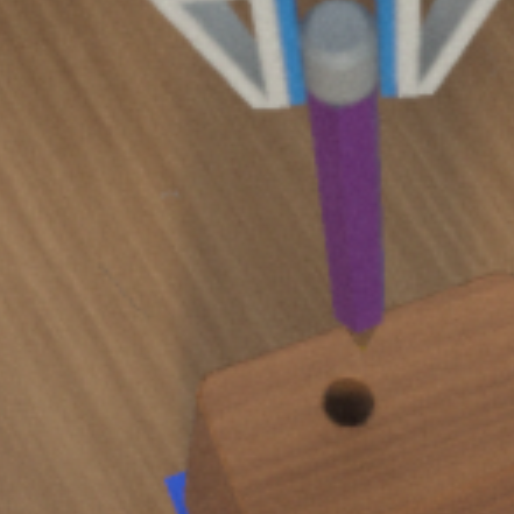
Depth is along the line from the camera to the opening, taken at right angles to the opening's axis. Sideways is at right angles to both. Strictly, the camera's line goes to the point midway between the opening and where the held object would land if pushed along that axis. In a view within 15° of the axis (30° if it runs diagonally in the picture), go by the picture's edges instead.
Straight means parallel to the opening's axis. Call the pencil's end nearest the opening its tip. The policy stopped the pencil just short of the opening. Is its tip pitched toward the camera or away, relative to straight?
Its tip is pitched away from the camera.
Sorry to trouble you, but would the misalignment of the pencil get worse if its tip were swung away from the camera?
Yes
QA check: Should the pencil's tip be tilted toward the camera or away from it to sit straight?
The tip should be tilted 4° toward the camera.
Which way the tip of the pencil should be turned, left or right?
It should be turned to the left.
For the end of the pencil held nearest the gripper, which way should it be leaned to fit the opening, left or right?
right
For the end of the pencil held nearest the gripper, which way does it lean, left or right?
left
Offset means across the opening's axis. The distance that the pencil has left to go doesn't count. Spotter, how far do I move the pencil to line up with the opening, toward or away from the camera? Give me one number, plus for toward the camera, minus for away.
+2.7 mm
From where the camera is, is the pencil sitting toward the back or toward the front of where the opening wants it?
back
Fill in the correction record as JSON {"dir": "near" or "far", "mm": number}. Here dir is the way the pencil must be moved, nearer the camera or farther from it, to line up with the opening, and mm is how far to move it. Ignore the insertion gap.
{"dir": "near", "mm": 2.7}
